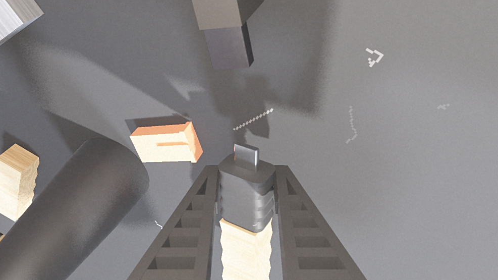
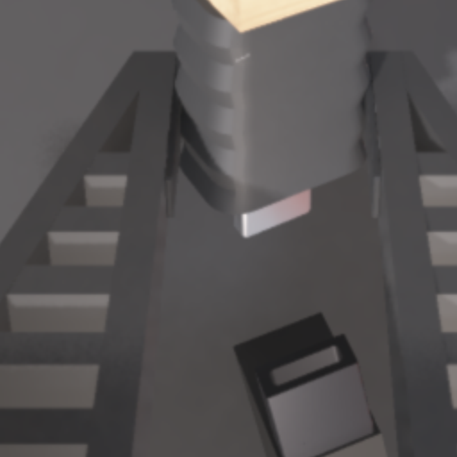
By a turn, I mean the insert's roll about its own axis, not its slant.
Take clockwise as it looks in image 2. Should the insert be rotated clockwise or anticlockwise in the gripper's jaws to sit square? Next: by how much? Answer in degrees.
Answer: clockwise, 30°
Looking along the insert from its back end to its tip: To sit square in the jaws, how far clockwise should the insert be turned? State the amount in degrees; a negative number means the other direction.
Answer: 30
